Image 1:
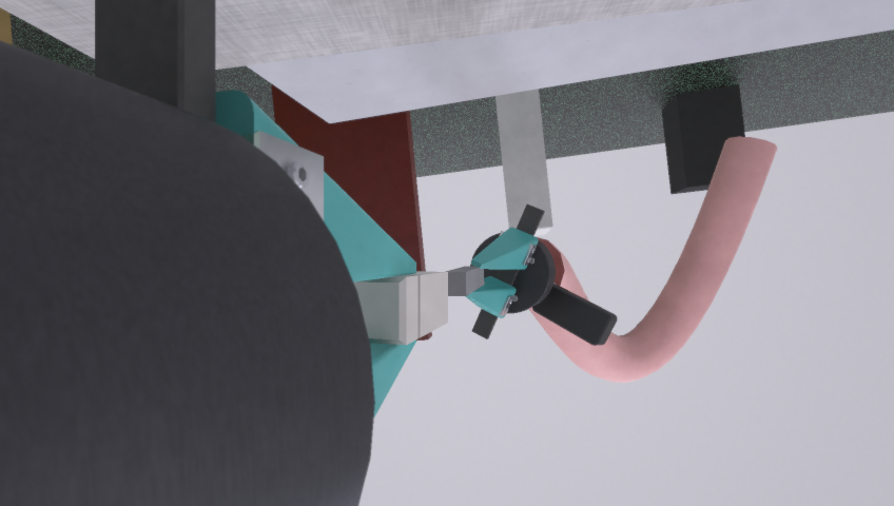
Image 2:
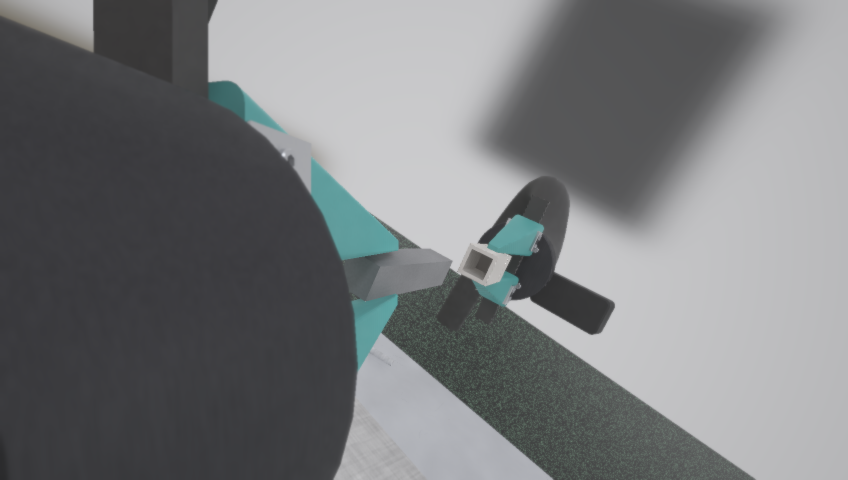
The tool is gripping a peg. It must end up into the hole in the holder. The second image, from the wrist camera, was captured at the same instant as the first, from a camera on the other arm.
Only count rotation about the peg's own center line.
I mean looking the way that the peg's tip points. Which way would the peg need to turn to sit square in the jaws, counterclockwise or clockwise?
Counterclockwise
